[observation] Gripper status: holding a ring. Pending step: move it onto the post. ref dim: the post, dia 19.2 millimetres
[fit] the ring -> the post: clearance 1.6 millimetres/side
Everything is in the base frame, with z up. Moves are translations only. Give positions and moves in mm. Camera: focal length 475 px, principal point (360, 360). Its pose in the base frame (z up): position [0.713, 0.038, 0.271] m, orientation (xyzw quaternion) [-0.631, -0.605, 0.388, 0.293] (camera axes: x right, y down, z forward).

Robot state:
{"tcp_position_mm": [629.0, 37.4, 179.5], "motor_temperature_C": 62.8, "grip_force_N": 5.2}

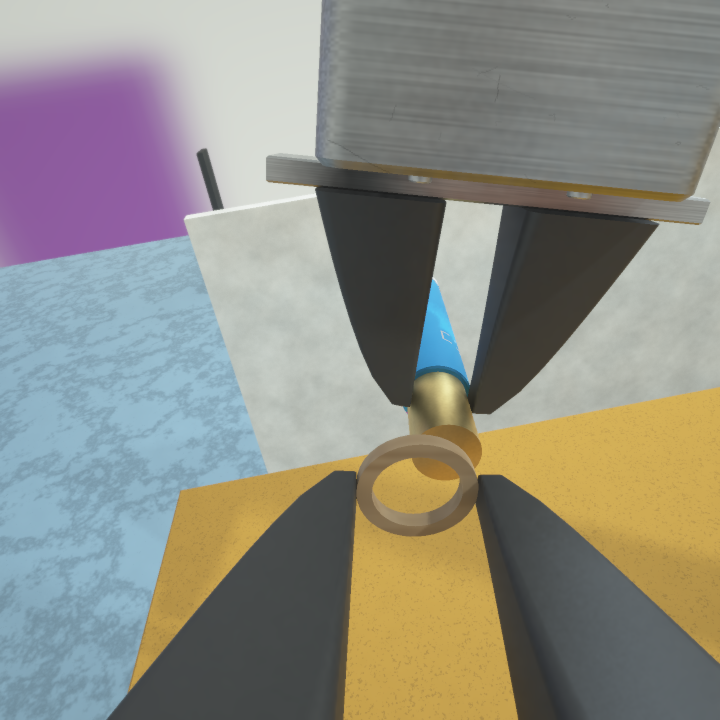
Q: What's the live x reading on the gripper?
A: 629.0

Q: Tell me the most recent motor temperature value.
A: 62.8 C

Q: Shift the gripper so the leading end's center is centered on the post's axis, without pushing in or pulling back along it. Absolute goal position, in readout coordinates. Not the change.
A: [629.1, 46.4, 178.8]
